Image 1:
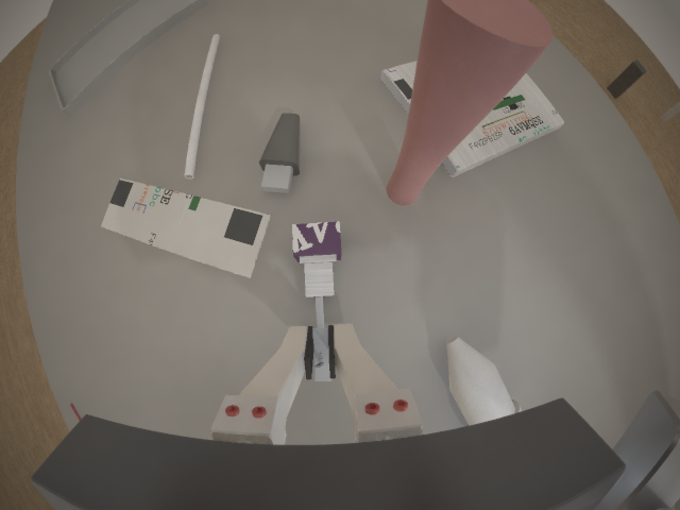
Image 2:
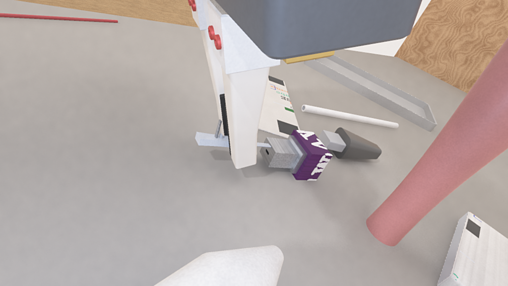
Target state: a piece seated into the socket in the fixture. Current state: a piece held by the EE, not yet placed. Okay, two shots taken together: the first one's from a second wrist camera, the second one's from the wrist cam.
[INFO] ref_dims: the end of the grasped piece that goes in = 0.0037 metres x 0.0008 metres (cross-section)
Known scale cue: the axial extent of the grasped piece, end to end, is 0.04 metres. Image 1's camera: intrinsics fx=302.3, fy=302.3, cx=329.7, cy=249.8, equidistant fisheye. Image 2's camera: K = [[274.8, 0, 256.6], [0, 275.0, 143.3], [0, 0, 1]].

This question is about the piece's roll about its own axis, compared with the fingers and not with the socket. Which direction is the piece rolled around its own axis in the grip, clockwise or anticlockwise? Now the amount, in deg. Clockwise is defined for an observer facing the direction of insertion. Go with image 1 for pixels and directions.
Unclear from this view: somewhere between 4° anticlockwise and 46° anticlockwise. A closer look or another angle would help.

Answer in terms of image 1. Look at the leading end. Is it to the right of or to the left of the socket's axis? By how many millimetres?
Left, 1 mm

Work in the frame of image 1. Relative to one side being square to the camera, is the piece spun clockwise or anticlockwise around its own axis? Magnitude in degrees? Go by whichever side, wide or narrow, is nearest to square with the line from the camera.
Can't tell exactly from this view: probably between 35° clockwise and 27° anticlockwise. I'd look again from closer, or from another side.

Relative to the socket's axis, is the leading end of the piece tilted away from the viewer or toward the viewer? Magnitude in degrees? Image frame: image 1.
0°

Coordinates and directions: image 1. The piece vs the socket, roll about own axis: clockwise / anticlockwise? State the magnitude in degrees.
Can't tell exactly from this view: probably between 10° clockwise and 31° anticlockwise. A closer look or another angle would help.

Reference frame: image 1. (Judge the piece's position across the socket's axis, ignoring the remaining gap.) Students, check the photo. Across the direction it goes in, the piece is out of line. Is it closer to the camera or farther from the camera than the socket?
Closer

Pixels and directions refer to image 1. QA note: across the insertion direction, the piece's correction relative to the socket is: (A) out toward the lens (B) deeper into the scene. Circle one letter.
B

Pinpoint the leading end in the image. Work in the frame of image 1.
[318, 296]

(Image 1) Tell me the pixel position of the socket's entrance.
[320, 296]

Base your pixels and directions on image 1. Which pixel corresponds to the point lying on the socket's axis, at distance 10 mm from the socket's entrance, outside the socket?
[321, 317]

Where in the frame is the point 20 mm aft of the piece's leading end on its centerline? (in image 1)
[321, 339]

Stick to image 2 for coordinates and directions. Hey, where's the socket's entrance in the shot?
[267, 151]

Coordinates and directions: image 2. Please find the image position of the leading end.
[269, 145]

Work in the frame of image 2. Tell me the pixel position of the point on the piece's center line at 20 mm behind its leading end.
[236, 142]

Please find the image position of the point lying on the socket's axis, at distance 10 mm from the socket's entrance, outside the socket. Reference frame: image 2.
[251, 150]

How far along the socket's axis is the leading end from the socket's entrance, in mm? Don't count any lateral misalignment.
0 mm

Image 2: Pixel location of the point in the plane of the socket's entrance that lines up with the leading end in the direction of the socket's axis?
[269, 145]

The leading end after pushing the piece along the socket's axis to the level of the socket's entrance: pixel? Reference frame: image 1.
[318, 296]
